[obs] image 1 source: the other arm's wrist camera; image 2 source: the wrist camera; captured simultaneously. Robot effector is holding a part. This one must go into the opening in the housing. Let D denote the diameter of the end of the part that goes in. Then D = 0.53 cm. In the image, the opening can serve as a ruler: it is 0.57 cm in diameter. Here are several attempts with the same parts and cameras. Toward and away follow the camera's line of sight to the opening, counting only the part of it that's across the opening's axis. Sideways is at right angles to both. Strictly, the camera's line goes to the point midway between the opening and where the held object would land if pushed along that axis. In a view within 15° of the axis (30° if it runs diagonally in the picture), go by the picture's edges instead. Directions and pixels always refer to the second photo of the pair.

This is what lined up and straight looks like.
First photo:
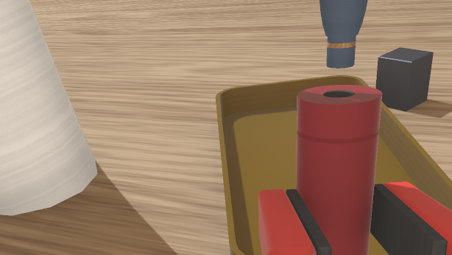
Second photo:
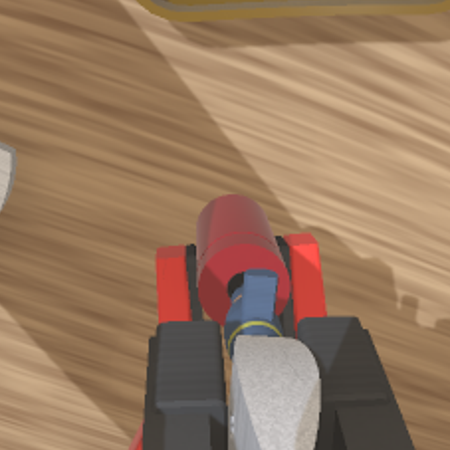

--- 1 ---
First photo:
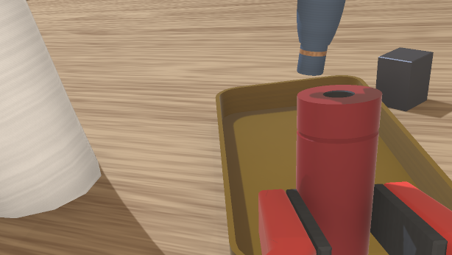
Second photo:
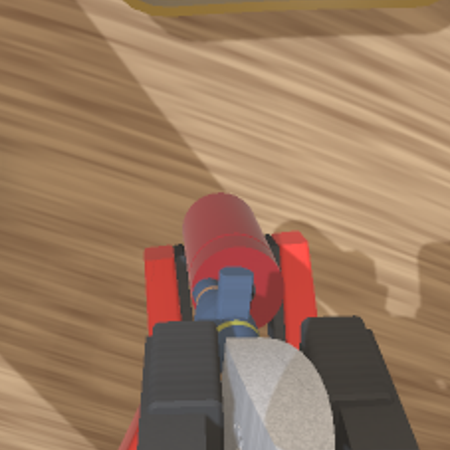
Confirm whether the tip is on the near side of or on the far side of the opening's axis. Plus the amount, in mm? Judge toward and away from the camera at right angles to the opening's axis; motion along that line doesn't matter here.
3.0 mm to the near side
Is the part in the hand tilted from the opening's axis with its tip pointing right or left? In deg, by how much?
6.3° left
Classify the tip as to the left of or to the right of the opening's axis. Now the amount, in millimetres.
5.1 mm left
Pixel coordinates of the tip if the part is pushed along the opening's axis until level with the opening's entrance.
(205, 282)
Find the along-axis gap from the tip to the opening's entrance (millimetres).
4.3

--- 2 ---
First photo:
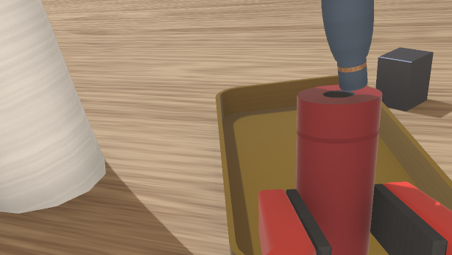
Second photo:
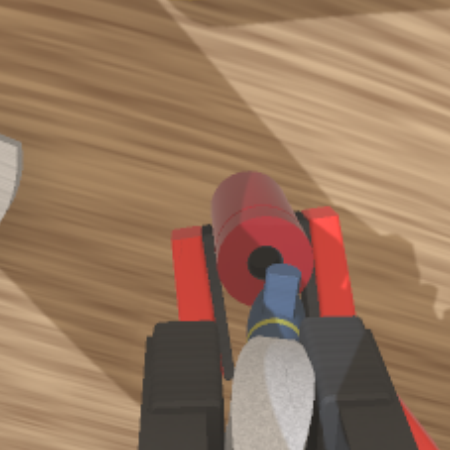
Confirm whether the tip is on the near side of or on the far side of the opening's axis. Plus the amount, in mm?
3.1 mm to the far side
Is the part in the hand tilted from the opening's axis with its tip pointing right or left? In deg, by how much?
10.6° right
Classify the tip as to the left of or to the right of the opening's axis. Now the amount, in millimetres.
1.5 mm right
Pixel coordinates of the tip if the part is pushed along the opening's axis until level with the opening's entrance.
(279, 277)
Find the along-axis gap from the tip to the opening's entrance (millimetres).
2.1

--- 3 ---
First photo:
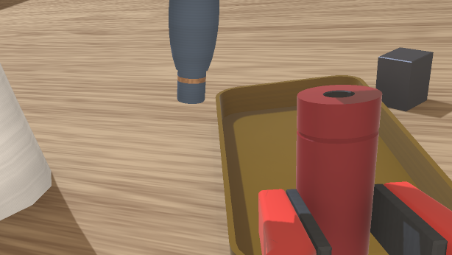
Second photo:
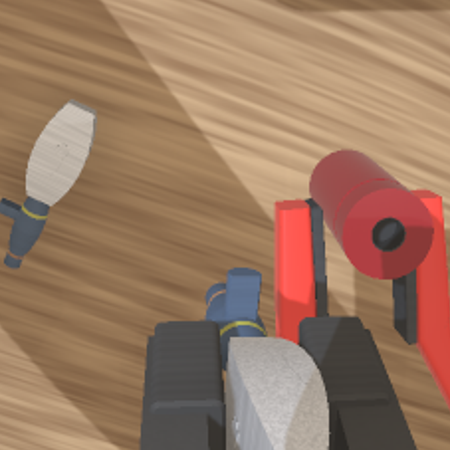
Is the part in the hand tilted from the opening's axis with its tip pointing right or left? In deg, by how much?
5.1° left
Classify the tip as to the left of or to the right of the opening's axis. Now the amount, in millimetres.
30.5 mm left
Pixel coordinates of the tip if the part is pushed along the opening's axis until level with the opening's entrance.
(220, 290)
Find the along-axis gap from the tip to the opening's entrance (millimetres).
2.9

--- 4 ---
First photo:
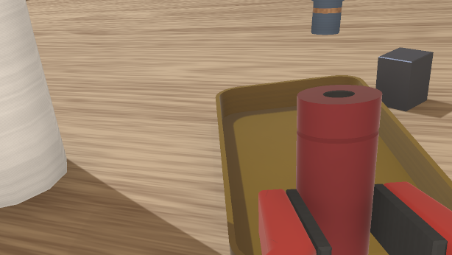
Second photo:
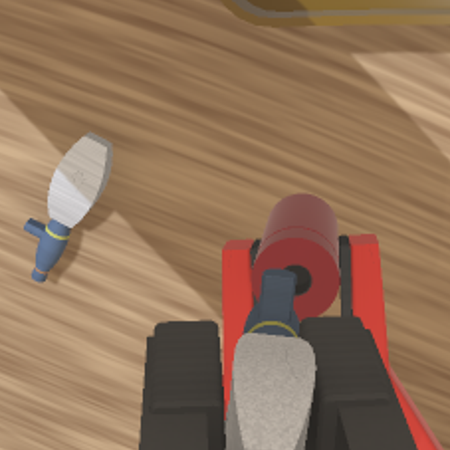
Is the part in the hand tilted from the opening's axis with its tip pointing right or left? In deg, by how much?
3.1° left
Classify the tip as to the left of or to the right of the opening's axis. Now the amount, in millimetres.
3.1 mm left
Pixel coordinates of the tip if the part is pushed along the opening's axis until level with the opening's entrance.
(278, 279)
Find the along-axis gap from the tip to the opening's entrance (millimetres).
11.9

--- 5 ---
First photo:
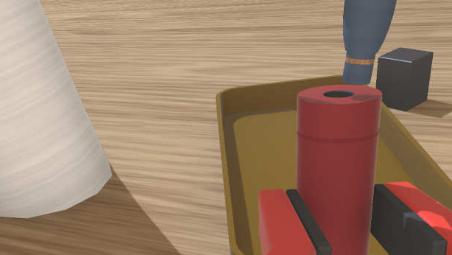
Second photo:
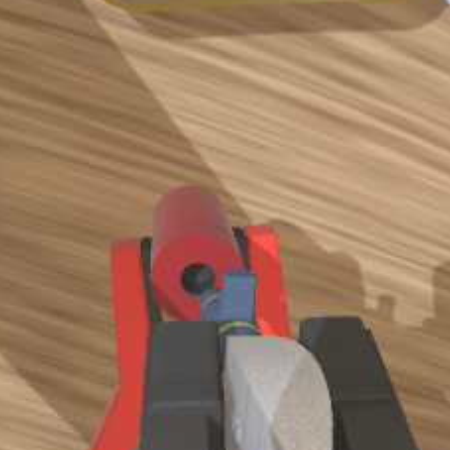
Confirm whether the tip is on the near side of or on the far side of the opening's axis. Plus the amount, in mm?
3.3 mm to the far side
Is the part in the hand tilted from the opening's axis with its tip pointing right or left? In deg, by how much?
6.3° left
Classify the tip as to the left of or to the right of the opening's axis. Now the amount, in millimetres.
2.1 mm right
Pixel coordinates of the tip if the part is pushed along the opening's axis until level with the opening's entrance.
(213, 295)
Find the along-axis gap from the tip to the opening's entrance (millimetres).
2.8
